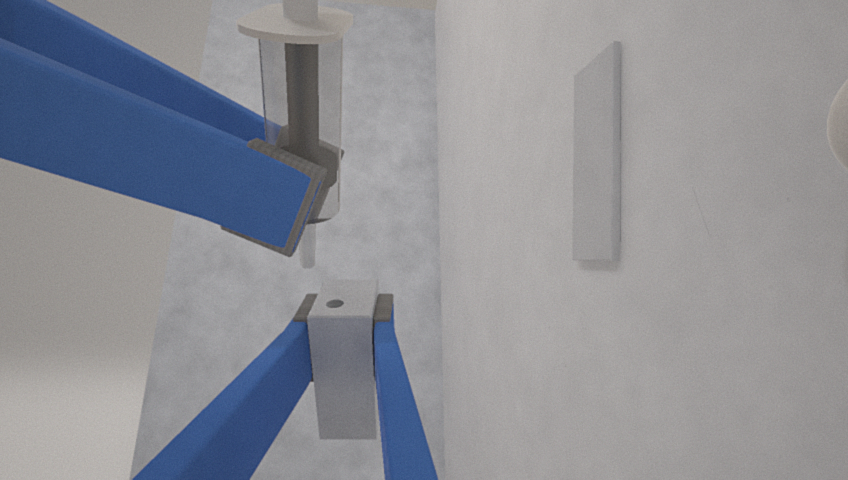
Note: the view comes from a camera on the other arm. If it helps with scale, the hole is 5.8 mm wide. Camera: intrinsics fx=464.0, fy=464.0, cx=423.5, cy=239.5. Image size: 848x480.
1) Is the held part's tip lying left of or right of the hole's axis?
left

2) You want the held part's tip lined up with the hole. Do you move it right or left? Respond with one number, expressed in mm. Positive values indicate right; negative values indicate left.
7.2

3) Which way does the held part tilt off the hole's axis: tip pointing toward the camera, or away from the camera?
away

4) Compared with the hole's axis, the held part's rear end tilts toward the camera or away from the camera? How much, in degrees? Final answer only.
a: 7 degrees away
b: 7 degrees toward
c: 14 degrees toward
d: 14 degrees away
c
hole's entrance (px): (334, 303)
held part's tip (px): (307, 264)
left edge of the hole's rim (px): (325, 304)
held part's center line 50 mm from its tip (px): (303, 102)
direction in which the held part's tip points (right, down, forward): [-0.12, 0.82, 0.56]
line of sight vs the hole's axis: 62 degrees

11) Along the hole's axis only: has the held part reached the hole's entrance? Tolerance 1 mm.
no
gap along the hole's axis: 15.3 mm
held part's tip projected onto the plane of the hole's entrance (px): (312, 308)
